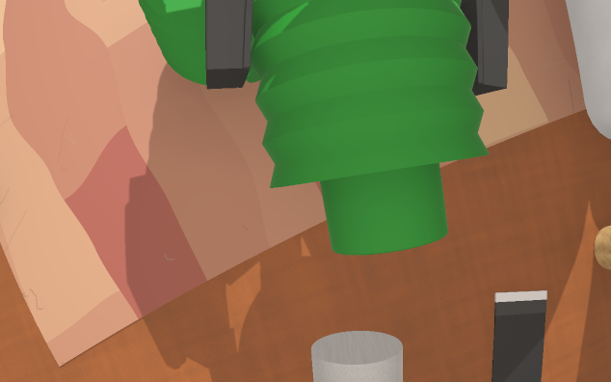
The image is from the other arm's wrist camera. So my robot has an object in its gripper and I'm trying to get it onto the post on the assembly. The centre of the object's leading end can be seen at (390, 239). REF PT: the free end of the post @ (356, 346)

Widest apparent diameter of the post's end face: 91 px
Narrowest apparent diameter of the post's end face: 34 px
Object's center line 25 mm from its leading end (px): (373, 127)
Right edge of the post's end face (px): (402, 344)
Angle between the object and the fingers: 9°
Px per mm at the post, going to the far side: 1.5
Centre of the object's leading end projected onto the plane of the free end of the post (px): (391, 346)
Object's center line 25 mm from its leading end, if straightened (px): (389, 127)
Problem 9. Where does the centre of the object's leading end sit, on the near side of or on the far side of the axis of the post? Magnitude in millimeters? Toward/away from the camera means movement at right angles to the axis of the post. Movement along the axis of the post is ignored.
0.9 mm to the near side
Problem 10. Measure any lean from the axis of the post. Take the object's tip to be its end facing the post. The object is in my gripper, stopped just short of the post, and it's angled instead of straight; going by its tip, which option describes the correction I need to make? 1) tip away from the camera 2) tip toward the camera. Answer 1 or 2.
2
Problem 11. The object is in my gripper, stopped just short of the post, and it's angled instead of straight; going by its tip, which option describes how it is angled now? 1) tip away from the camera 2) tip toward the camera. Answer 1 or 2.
1
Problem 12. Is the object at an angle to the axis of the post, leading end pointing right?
Yes
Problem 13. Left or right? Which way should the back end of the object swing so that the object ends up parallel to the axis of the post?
Right
